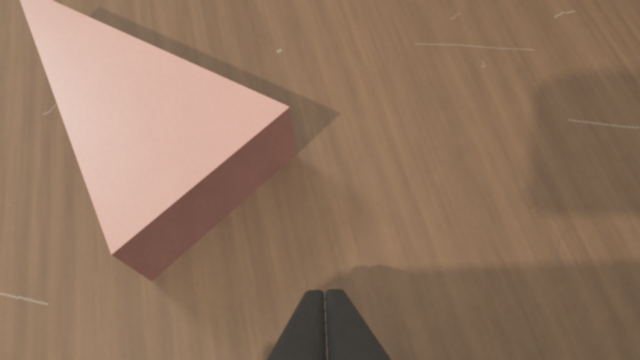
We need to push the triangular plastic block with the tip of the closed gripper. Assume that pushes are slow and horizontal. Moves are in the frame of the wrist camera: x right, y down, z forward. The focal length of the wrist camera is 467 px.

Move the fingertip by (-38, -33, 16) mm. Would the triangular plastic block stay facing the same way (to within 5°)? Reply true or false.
true
